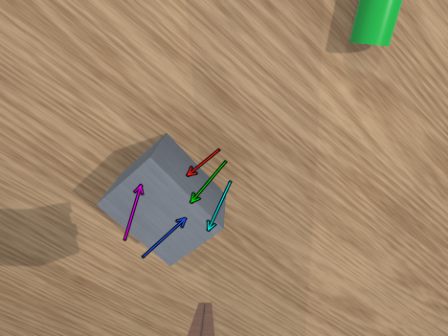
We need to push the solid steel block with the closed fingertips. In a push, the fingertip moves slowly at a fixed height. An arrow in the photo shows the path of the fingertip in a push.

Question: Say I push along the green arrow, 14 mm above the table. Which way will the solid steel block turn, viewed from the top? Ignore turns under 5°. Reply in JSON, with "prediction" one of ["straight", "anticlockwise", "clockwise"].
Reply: {"prediction": "clockwise"}
